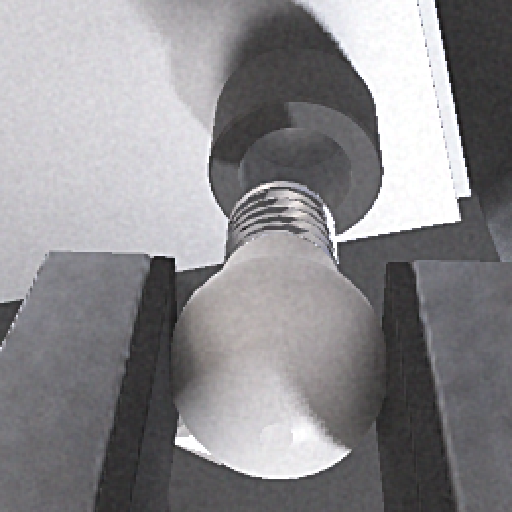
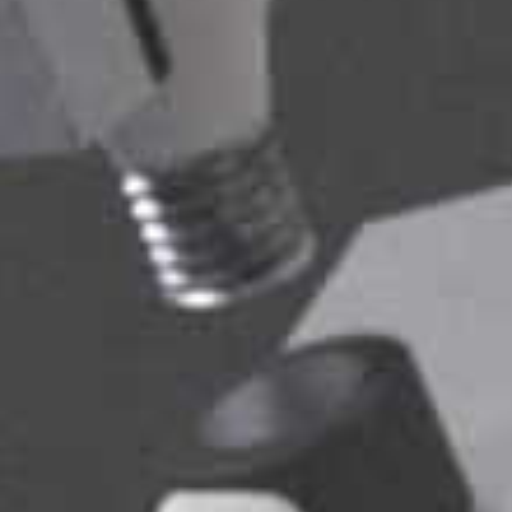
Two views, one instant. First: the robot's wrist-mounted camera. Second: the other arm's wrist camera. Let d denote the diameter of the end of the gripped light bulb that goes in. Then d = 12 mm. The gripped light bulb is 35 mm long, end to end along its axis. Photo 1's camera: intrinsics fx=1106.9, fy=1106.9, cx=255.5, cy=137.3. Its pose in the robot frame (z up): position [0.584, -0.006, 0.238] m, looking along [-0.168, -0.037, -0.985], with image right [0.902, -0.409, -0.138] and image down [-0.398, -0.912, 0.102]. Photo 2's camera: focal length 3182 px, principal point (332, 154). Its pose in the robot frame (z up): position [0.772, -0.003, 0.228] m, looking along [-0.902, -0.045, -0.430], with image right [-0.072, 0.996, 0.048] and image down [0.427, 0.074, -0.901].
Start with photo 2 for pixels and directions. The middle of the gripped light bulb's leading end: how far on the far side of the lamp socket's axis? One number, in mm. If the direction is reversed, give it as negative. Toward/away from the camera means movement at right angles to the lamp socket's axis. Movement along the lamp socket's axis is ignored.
1.1
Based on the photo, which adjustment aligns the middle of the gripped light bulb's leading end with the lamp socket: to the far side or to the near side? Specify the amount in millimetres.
1.1 mm to the near side
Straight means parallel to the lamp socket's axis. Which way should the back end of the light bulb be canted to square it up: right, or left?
It should be canted left.
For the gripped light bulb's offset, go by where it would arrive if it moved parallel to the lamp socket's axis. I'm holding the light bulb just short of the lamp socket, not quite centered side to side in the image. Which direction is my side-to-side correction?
Leftward.
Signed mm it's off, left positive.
-1.0 mm
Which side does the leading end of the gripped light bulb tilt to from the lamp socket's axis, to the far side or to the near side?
Far side
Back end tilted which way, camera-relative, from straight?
Toward the camera.
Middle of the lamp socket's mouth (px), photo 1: (295, 176)
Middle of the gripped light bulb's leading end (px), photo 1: (281, 225)
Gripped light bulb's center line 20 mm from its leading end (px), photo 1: (279, 332)
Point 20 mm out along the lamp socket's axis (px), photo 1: (294, 282)
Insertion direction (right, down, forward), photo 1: [0.03, -0.52, 0.85]
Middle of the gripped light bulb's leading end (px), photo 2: (240, 272)
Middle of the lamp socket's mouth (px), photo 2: (281, 399)
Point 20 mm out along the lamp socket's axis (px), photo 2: (177, 164)
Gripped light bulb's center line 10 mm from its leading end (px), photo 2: (198, 152)
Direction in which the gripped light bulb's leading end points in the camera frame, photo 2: [0.30, 0.89, 0.34]
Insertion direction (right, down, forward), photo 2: [0.38, 0.88, 0.28]
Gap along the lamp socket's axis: 10.1 mm
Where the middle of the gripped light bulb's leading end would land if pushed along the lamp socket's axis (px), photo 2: (292, 389)
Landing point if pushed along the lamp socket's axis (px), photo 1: (282, 175)
